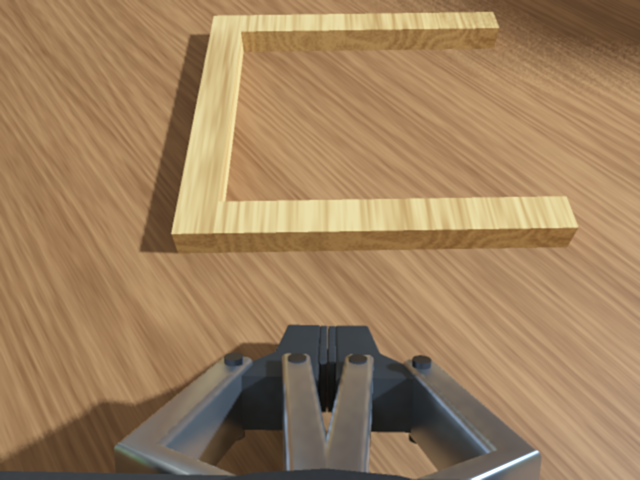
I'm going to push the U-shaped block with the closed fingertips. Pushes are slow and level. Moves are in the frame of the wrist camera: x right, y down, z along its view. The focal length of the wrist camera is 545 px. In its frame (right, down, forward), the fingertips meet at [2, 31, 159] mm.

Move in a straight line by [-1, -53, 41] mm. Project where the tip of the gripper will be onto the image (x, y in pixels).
[322, 182]

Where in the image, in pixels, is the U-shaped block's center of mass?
[320, 113]

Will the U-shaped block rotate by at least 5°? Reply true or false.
false

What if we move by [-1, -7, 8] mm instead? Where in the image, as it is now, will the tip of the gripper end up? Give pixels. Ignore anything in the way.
[323, 317]

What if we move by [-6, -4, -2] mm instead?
[305, 333]
